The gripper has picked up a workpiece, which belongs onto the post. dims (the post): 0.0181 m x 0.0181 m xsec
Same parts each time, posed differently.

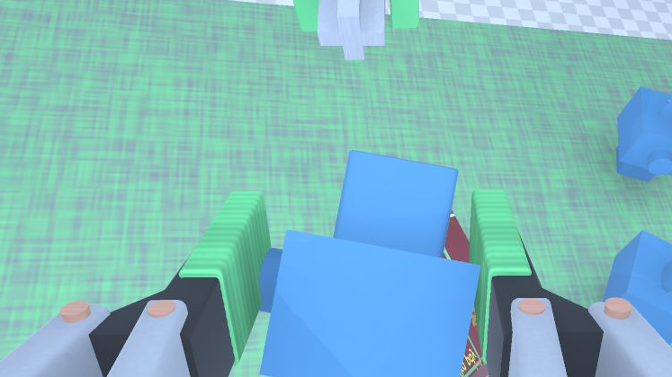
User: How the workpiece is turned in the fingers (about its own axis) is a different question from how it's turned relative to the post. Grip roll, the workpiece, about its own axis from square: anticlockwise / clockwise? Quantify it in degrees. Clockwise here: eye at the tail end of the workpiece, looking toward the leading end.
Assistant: anticlockwise, 1.8°
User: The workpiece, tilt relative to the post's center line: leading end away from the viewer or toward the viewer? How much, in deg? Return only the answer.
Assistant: toward, 18.9°
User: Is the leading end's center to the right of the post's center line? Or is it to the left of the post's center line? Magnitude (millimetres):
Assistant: right, 15 mm
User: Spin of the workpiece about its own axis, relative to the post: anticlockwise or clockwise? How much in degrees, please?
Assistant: 0.0°
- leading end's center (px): (406, 167)
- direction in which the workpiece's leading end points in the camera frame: [0.18, -0.98, 0.01]

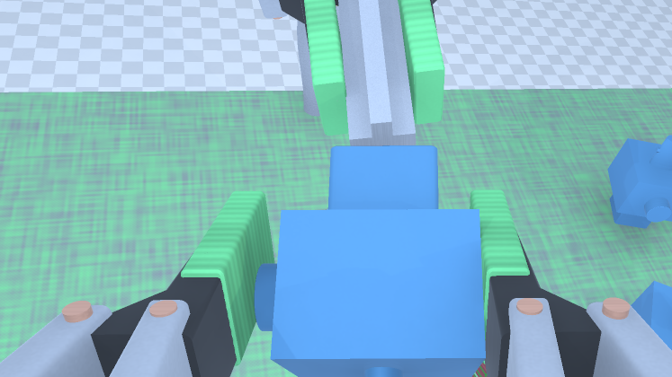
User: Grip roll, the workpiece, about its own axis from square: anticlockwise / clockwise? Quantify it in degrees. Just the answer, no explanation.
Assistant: 0.0°
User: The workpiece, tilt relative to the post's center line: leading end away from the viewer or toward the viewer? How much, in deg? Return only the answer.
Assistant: toward, 5.0°
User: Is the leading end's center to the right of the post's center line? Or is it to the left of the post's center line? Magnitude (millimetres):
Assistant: 0 mm
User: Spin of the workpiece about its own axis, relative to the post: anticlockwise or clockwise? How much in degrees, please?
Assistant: 0.0°
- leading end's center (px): (386, 169)
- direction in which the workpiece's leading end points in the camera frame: [-0.01, -0.95, 0.32]

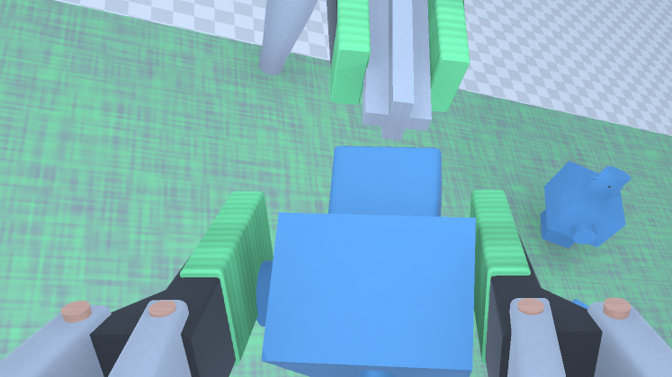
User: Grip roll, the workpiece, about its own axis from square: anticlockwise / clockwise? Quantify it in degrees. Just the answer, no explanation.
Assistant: anticlockwise, 3.0°
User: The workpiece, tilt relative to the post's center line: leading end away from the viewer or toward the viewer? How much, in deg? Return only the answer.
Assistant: toward, 5.8°
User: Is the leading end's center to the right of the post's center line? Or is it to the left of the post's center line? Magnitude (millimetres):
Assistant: left, 1 mm
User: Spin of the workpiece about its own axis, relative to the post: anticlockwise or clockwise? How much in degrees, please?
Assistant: anticlockwise, 15.5°
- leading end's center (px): (391, 168)
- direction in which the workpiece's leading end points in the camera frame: [0.05, -0.96, 0.27]

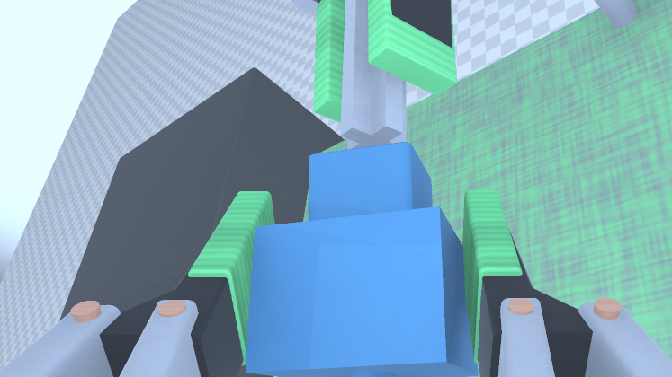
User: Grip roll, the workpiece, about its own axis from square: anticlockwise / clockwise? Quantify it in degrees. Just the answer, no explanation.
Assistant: anticlockwise, 13.4°
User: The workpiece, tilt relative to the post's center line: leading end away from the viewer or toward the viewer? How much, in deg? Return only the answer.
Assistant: toward, 2.7°
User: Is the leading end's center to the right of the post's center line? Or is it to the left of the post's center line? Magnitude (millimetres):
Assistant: 0 mm
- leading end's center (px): (373, 168)
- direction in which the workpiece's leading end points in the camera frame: [-0.03, -0.96, 0.27]

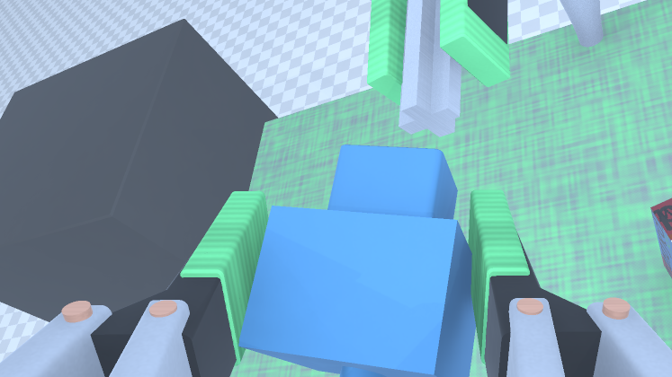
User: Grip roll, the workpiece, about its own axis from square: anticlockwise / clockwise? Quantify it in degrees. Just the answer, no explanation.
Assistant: anticlockwise, 12.8°
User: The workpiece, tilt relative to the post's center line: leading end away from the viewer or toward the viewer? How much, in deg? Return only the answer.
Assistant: toward, 2.0°
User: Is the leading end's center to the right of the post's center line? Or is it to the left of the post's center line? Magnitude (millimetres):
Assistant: left, 7 mm
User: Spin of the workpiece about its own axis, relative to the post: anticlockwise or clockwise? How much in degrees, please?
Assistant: clockwise, 26.8°
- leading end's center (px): (402, 169)
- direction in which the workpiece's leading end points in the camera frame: [0.16, -0.95, 0.27]
